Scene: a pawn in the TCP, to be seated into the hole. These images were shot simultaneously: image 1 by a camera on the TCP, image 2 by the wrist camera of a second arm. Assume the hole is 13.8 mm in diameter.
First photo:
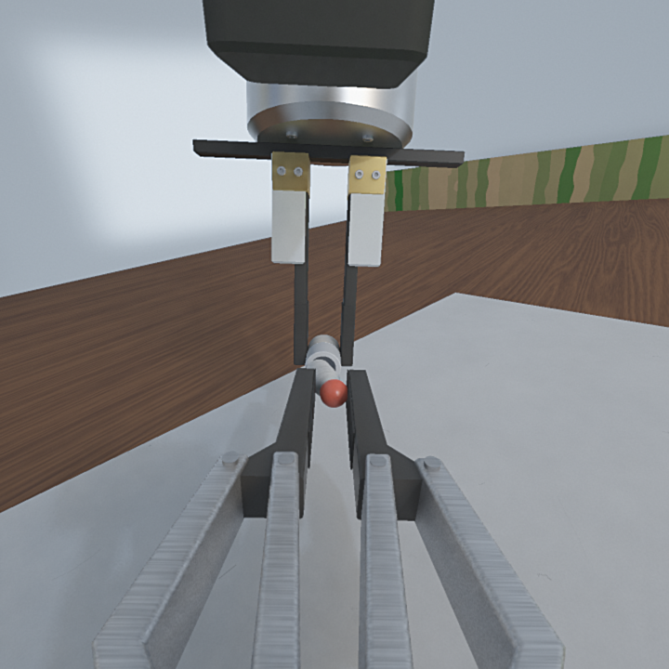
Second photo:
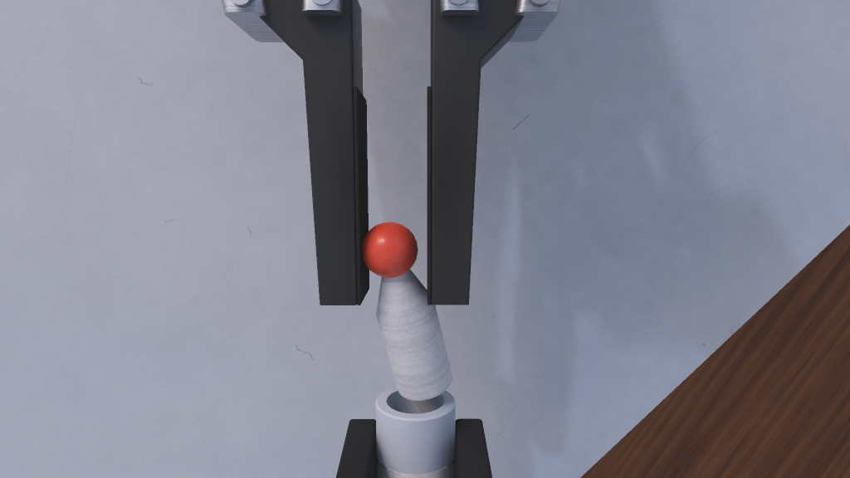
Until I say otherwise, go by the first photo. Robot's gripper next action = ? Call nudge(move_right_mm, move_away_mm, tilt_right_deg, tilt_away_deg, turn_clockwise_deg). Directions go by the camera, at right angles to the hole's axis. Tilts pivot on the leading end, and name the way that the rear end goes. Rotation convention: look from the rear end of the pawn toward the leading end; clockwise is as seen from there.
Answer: nudge(2.3, -0.1, -12, 14, 0)
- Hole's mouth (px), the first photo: (322,368)
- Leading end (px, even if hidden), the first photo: (318,371)
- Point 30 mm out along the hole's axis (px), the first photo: (321,399)
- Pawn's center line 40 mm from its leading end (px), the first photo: (337,397)
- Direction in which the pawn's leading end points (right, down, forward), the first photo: [-0.23, -0.15, 0.96]
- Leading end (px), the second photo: (425,383)
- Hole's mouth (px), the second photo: (415,399)
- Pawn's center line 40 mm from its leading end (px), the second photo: (383,227)
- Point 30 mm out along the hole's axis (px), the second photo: (415,276)
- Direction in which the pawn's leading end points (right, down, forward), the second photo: [0.22, 0.92, 0.33]
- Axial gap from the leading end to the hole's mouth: 4.2 mm
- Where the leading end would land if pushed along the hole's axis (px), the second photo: (425,399)
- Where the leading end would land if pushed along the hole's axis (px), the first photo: (318,368)
